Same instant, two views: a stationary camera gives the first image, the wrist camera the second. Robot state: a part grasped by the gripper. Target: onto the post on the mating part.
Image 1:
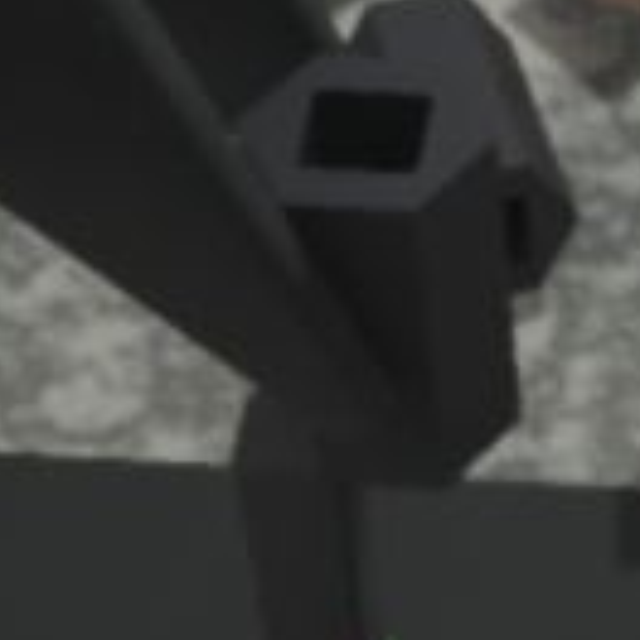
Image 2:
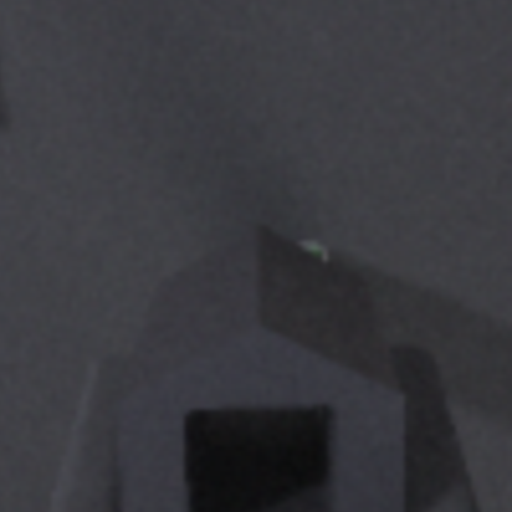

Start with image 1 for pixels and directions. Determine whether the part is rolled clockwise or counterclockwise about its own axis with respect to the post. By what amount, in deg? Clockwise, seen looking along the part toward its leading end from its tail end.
0°
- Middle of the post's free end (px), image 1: (293, 431)
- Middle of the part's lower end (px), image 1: (401, 413)
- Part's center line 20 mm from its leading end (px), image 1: (384, 286)
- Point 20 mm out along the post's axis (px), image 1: (272, 304)
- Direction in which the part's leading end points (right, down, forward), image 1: [-0.02, 0.63, 0.77]
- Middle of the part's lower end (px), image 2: (262, 337)
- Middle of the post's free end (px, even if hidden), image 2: (296, 427)
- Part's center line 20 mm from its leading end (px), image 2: (262, 392)
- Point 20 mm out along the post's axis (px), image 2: (300, 492)
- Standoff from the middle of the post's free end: 0 mm
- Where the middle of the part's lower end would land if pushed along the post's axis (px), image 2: (262, 336)
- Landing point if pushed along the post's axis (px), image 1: (401, 414)
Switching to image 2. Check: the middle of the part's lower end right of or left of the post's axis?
Left
